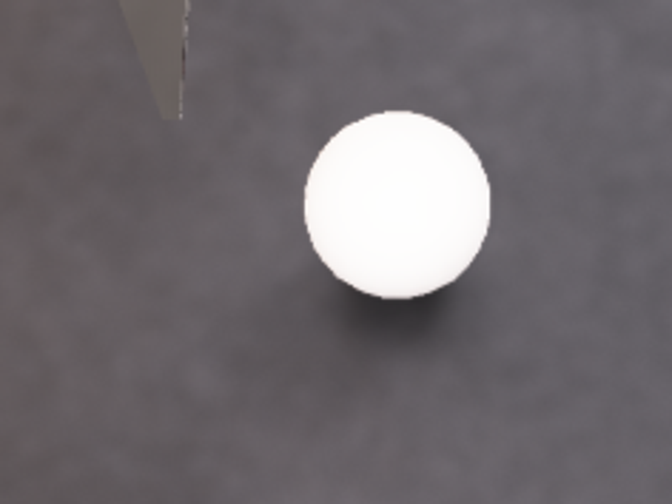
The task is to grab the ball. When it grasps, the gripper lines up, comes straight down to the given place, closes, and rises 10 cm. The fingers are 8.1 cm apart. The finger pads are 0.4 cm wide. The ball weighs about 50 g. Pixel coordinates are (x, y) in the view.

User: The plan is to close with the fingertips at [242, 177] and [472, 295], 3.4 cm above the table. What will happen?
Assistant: It slips out as the fingers close.
